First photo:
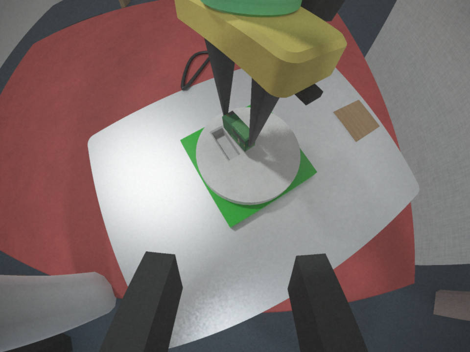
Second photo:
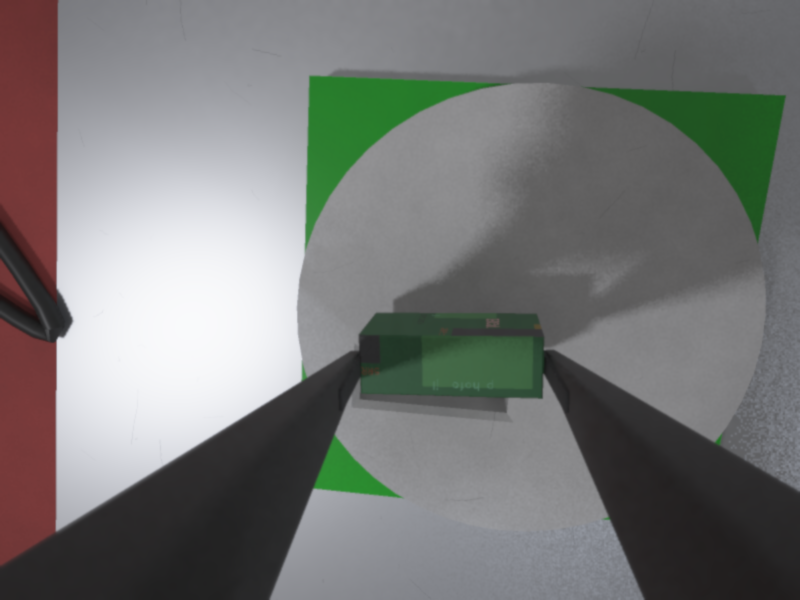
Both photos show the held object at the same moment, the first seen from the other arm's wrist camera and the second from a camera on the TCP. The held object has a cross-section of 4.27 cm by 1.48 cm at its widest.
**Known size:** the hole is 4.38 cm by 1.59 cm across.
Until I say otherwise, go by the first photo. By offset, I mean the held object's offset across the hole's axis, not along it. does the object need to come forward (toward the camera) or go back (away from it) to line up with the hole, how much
forward, 4.0 mm

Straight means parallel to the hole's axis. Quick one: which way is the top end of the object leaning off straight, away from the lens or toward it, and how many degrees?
Away from the lens, 2°

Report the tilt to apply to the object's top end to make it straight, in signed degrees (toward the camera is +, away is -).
+2°

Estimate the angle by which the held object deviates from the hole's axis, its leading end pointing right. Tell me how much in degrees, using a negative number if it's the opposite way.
+3

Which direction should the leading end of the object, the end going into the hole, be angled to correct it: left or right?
left

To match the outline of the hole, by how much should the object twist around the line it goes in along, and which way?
Clockwise, 5°.

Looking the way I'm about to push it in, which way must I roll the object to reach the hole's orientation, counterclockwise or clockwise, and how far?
Clockwise, 5°.

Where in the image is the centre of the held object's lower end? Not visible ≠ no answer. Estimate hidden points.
[238, 136]

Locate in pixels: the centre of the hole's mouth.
[225, 142]

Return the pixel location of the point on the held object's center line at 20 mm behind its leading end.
[238, 126]

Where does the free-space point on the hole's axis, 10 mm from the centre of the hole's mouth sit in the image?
[225, 138]

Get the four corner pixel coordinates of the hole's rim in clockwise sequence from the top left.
[211, 132], [222, 126], [240, 153], [229, 159]

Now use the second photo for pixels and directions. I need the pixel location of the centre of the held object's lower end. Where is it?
[454, 339]

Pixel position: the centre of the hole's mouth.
[434, 383]

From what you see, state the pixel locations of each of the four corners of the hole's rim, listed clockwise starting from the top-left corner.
[360, 350], [513, 363], [507, 415], [358, 401]

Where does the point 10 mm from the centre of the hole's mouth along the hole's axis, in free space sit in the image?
[433, 395]

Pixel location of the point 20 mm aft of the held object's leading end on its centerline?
[450, 362]

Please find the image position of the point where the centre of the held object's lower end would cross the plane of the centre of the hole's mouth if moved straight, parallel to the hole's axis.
[454, 331]

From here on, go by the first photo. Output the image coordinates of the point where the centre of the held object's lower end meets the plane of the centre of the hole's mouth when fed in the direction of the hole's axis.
[238, 139]

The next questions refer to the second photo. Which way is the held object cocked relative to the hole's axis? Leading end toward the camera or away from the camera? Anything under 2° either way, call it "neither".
neither
